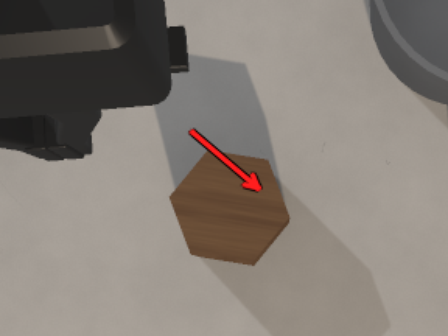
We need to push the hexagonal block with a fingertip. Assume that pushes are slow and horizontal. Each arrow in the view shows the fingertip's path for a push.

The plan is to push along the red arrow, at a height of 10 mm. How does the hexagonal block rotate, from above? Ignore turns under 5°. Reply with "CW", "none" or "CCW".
CW
